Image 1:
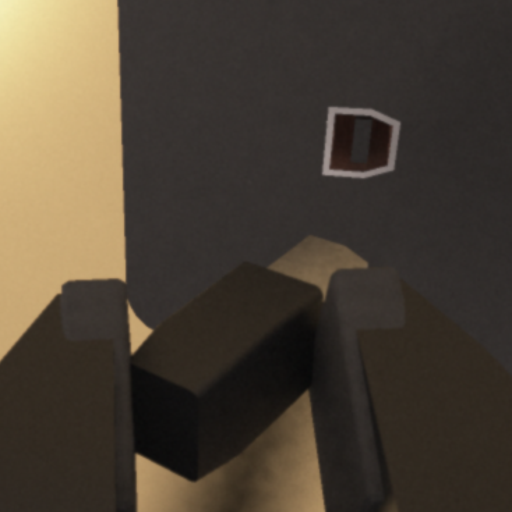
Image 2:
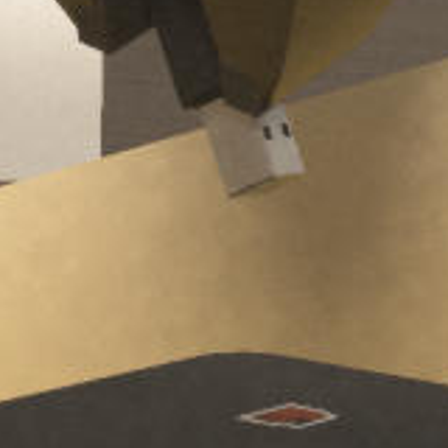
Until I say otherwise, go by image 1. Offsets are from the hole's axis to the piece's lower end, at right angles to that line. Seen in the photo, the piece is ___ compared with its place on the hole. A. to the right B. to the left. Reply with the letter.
B

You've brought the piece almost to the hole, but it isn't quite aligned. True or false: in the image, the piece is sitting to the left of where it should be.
True

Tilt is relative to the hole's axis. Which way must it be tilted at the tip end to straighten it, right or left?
left

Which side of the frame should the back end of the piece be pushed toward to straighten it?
Right

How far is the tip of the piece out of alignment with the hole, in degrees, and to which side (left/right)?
25 degrees, right

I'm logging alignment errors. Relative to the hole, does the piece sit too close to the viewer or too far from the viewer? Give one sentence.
It sits too far from the viewer.

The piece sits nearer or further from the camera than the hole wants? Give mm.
Further, 3.0 mm.

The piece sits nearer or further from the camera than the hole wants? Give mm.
Further, 3.0 mm.
